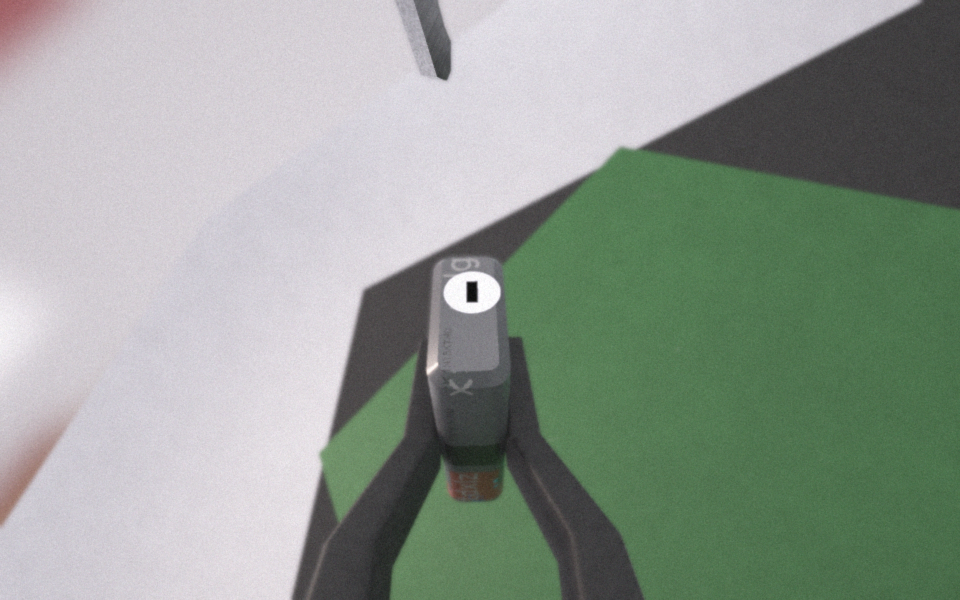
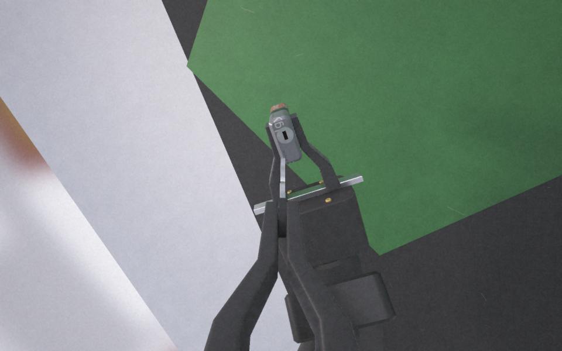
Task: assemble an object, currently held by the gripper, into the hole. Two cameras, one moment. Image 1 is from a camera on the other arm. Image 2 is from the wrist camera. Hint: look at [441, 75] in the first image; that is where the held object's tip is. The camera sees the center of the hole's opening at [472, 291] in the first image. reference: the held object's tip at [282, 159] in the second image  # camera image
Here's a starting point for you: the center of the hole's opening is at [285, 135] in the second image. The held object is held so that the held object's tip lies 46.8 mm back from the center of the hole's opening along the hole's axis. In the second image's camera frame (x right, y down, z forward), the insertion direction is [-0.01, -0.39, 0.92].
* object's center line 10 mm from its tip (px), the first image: [422, 11]
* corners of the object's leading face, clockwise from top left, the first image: [435, 69], [451, 71], [447, 81], [431, 79]
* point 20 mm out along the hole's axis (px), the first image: [469, 219]
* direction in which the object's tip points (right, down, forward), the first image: [0.16, 0.35, 0.93]
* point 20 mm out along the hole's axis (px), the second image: [286, 143]
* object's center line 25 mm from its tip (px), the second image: [282, 191]
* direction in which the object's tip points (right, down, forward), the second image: [0.01, -0.72, 0.69]
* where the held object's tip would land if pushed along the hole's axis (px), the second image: [281, 137]
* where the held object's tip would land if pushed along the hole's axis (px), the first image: [457, 294]

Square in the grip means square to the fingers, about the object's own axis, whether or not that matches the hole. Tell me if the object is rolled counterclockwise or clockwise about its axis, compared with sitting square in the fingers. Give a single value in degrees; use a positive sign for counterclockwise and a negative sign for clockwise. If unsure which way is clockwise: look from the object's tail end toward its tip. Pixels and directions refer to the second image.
-3

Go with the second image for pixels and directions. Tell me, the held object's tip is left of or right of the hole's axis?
left

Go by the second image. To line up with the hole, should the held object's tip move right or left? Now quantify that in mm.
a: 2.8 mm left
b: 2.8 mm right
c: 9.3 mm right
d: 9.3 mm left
b

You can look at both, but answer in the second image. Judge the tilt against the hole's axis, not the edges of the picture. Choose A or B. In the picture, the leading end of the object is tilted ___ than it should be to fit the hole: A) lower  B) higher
B

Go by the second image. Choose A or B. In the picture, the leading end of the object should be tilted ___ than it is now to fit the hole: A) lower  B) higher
A

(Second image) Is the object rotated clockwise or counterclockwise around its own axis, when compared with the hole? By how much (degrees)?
clockwise, 21 degrees

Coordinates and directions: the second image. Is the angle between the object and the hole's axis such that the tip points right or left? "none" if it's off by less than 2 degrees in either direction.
none

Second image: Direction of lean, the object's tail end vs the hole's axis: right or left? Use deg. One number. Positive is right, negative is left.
-1

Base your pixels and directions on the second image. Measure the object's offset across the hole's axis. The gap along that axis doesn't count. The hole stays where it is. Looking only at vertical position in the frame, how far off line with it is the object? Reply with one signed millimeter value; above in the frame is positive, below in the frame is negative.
-1.8 mm

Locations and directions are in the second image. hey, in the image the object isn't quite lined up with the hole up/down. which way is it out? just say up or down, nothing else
down

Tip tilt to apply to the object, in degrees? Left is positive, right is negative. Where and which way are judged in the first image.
+9°
